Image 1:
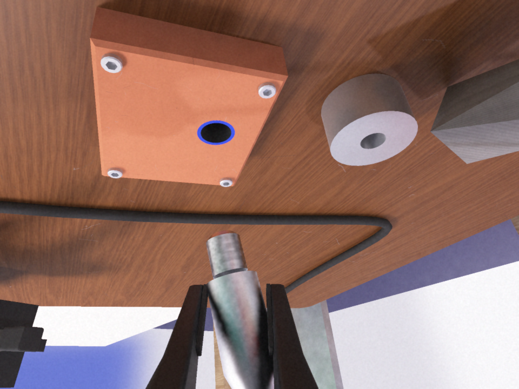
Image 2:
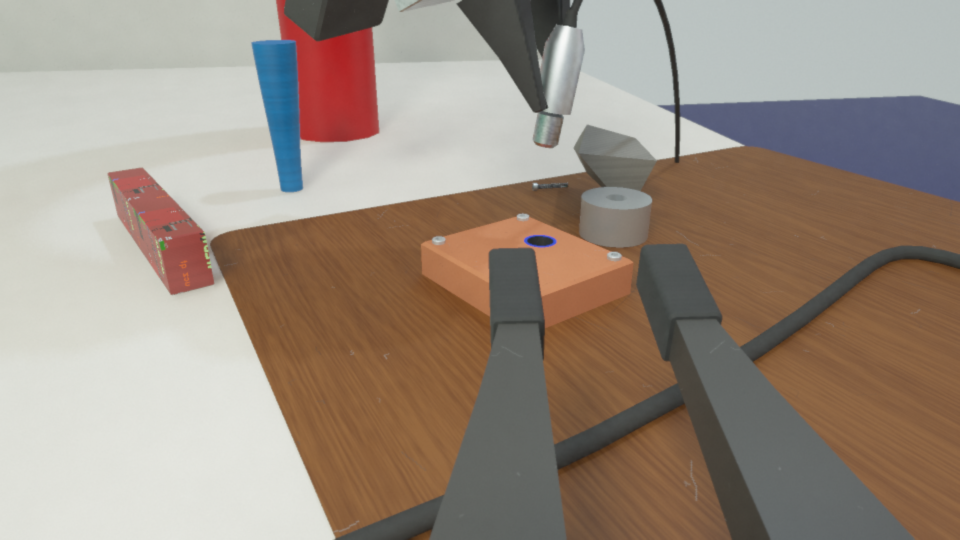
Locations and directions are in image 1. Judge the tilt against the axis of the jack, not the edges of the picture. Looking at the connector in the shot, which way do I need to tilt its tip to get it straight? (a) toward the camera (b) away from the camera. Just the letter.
b
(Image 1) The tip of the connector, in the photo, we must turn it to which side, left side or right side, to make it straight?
right
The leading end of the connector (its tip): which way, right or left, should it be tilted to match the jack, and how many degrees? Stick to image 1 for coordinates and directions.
Right, 9°
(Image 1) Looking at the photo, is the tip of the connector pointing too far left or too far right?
It's pointing too far left.
